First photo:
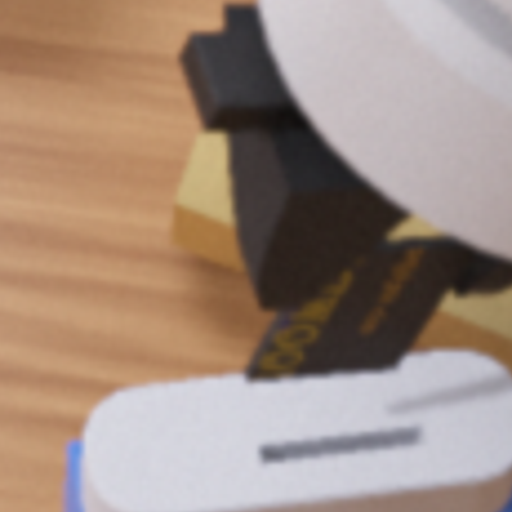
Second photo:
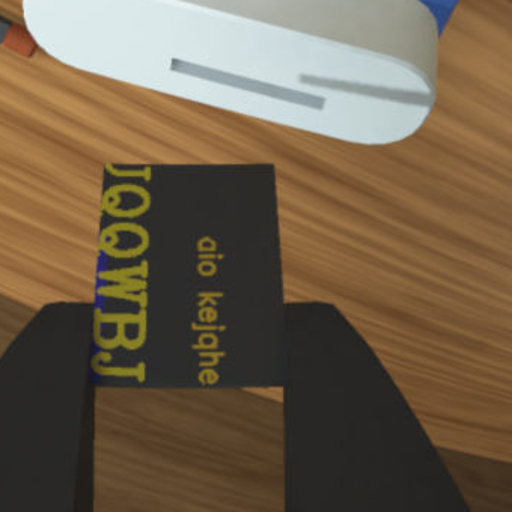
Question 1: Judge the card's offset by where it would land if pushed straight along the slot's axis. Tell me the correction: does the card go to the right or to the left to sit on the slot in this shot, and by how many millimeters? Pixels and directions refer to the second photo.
To the right, 5.1 millimeters
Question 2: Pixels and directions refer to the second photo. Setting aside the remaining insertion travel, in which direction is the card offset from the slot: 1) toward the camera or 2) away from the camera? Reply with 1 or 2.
1
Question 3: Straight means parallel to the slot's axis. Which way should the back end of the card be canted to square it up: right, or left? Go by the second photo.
It should be canted left.
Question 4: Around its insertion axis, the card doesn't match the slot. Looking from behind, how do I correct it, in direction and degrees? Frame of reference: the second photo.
Clockwise by 6.3°
